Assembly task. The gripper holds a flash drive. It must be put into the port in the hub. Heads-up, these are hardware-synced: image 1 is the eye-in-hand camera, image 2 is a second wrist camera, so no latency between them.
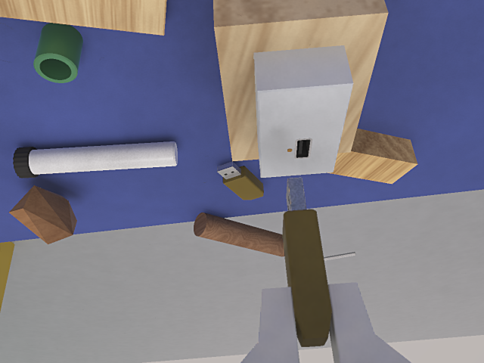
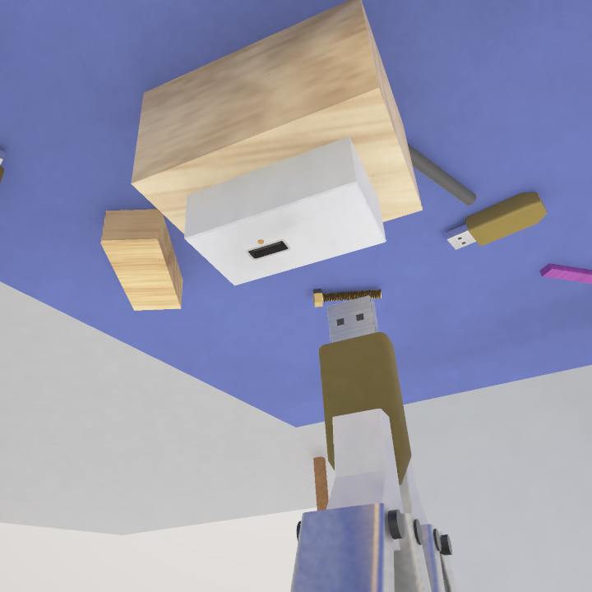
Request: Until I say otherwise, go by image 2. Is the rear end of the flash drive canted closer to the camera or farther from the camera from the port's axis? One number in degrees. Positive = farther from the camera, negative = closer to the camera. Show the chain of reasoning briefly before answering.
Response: Tip at (350, 304)
20 mm back along its center line: (359, 374)
If it were straight, that would be at (359, 374)
The difference has a component of 0.0 px closer to the camera
At about 1.54 px/mm, that's 0.0 / 1.54 = 0.0 mm
Its rear end leans asin(0.0 / 20) = 0° that way
Answer: 0
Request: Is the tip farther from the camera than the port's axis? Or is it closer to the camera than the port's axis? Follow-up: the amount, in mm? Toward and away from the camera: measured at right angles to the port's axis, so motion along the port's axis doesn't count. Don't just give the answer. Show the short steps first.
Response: Image 2: tip at (350, 304), port at (268, 249)
Image 1: tip at (293, 187), port at (303, 148)
Let g be the gap along the axis, d the offset away from image 2's camera, and s the offset to the right in image 2
s ≈ 22.9 mm
In image 2 it looks 15.1 mm out along the axis: 0.81 g + 0.58 d - 0.05 s = 15.1
In image 1 it looks -4.6 mm across the axis (right is positive): 0.88 d + 0.48 s = -4.6
Solving: g = 32.7 mm, d = -17.7 mm
Answer: 17.7 mm closer
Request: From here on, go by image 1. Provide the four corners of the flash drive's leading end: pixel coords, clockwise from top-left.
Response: (287, 178), (302, 176), (300, 195), (286, 196)
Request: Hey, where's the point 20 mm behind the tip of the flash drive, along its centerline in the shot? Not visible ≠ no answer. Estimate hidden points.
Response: (301, 247)
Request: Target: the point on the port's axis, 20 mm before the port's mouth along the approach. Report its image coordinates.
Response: (309, 192)
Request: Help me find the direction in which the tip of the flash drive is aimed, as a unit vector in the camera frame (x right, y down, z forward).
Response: [-0.05, -0.86, 0.51]
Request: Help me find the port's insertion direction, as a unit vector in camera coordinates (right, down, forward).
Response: [-0.05, -0.86, 0.51]
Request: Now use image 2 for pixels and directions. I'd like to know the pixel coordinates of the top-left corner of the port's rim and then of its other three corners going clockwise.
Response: (247, 251), (282, 240), (288, 248), (254, 259)
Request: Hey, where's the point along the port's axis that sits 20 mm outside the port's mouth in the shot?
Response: (270, 302)
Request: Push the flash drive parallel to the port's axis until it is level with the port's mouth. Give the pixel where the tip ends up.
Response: (338, 209)
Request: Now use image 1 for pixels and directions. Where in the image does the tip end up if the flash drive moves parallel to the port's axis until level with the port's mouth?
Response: (283, 106)
